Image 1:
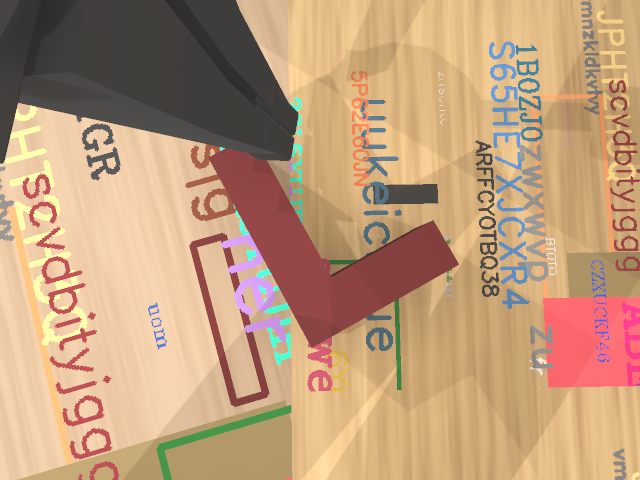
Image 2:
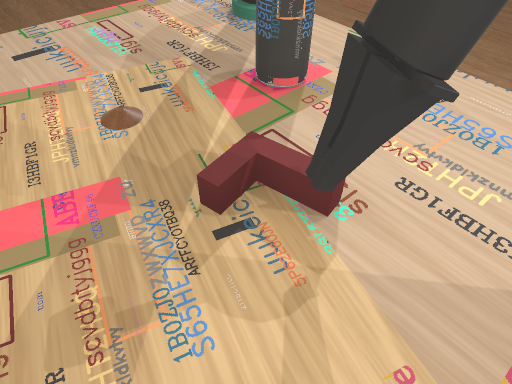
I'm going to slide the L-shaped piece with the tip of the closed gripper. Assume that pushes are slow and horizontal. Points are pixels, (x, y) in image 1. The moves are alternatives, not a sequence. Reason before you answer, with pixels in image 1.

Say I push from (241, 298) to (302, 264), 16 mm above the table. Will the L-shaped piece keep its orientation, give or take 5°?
Center of mass: (320, 251)
Looking along the push, its line passes 1 mm right of the center of mass.
That leaves almost no lever to turn it.
Answer: Yes.

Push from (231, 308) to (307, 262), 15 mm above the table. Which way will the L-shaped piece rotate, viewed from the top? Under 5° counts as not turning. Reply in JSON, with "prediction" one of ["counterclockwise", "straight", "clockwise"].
Center of mass: (320, 251)
Looking along the push, its line passes 1 mm right of the center of mass.
That leaves almost no lever to turn it.
Answer: {"prediction": "straight"}

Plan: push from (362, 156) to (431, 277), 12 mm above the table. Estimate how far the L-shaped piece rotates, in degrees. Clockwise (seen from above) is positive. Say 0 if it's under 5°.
Center of mass: (320, 251)
Looking along the push, its line passes 42 mm left of the center of mass.
Pushing on the left turns it clockwise.
Answer: 33

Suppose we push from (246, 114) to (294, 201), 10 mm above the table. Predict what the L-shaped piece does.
Center of mass: (320, 251)
Looking along the push, its line passes 1 mm left of the center of mass.
That leaves almost no lever to turn it.
Answer: It slides along with almost no turn.

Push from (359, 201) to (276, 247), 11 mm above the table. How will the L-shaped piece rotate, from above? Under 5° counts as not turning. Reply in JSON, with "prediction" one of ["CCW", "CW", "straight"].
Center of mass: (320, 251)
Looking along the push, its line passes 13 mm right of the center of mass.
Pushing on the right turns it counterclockwise.
Answer: {"prediction": "CCW"}
